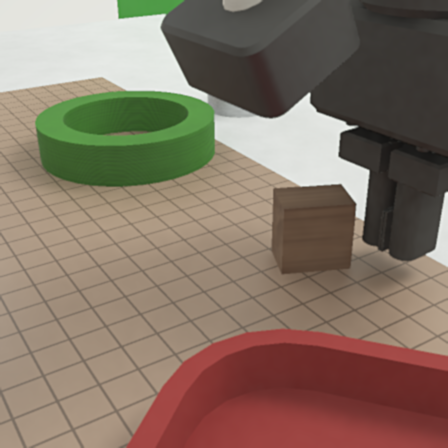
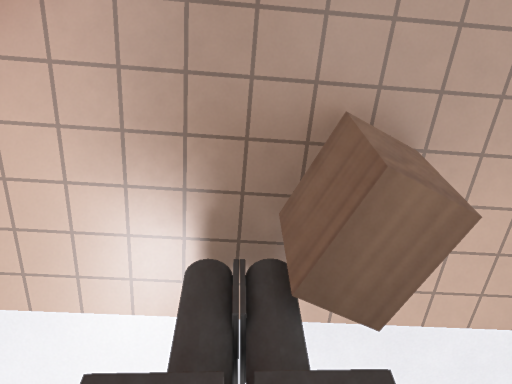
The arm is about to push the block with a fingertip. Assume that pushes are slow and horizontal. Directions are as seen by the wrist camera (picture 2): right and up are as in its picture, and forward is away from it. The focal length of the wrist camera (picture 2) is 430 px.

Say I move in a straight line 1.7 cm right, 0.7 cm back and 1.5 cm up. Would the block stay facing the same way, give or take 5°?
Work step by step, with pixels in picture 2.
The push goes from [239, 296] to [312, 239].
In picture 2, it goes mostly right.
The center of mass is at [361, 215]. Projected to the push's height, it's at [357, 205].
The push's line passes through the center of mass.
Pushing right, through the center of mass, slides it with almost no turn.
Answer: Yes.
